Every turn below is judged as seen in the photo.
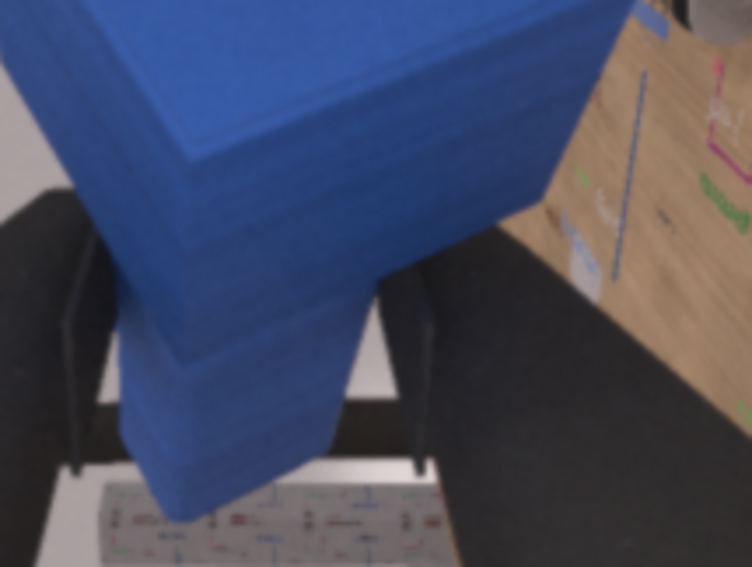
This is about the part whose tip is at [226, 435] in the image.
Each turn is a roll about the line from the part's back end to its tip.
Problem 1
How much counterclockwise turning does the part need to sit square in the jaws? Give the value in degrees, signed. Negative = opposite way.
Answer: -29

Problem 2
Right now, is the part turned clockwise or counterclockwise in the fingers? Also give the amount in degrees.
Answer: counterclockwise, 29 degrees
